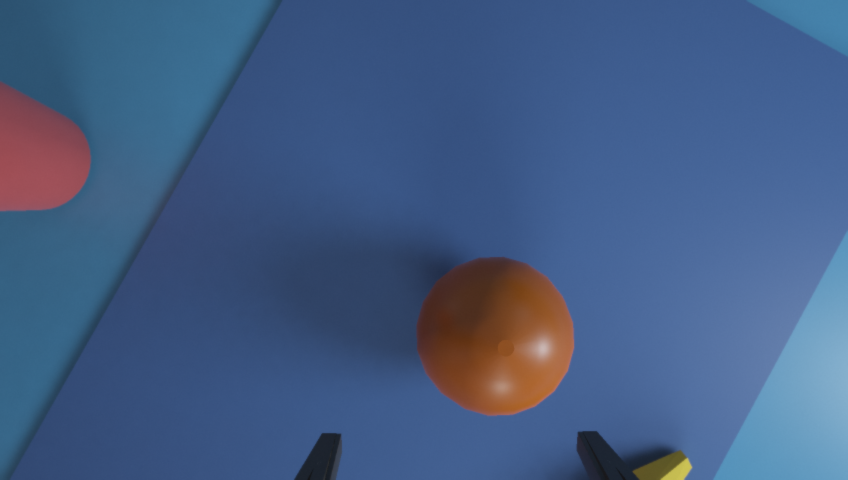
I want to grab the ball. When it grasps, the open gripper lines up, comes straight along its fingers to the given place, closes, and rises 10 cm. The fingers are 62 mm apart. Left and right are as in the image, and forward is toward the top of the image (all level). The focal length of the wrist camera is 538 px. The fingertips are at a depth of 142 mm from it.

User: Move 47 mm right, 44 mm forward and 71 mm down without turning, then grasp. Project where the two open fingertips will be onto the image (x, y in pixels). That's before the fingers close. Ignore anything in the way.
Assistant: (486, 267) and (642, 266)

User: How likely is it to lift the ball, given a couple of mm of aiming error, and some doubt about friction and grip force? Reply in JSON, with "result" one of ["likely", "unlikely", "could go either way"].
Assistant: {"result": "unlikely"}

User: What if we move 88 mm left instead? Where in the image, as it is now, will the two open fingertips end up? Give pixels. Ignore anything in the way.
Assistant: (5, 442) and (241, 441)
